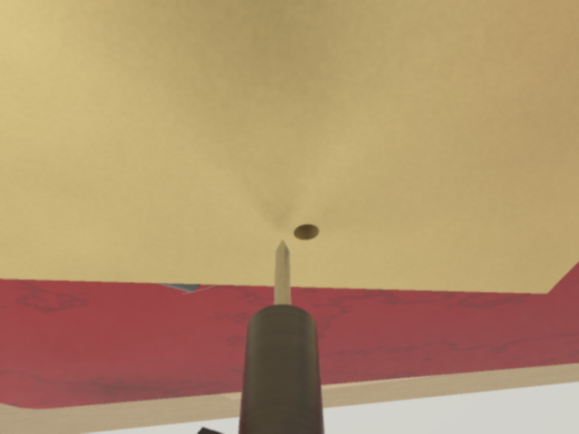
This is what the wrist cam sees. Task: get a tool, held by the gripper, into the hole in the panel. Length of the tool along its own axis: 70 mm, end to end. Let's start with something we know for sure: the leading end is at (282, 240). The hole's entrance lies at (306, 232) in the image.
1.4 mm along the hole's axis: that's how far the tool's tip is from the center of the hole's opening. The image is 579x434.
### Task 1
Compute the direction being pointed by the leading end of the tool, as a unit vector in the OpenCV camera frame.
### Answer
[0.00, -0.53, 0.85]
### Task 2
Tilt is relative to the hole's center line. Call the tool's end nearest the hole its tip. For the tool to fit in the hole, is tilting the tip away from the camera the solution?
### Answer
No
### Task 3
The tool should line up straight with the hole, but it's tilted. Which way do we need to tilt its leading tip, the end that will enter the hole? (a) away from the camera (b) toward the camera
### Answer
b
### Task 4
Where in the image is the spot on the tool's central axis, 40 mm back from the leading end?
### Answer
(281, 418)
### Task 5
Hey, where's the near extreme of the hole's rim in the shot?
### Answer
(305, 224)
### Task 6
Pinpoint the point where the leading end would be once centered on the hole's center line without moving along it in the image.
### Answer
(307, 237)
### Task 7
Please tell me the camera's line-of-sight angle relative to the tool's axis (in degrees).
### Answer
35°
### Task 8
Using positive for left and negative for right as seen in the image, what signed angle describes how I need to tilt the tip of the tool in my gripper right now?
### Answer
2°
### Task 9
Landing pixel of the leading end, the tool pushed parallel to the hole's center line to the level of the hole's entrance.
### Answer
(282, 235)
